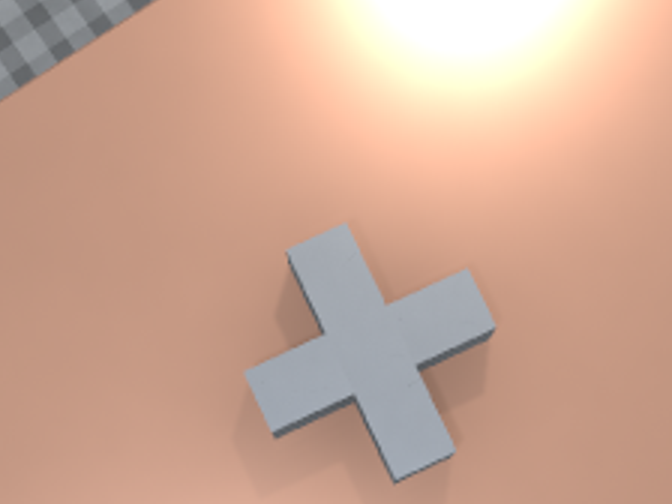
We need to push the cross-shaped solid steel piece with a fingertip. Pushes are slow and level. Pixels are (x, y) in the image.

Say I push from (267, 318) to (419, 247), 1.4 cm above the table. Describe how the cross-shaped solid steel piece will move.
It slides, and turns clockwise by about 50° (seen from above).
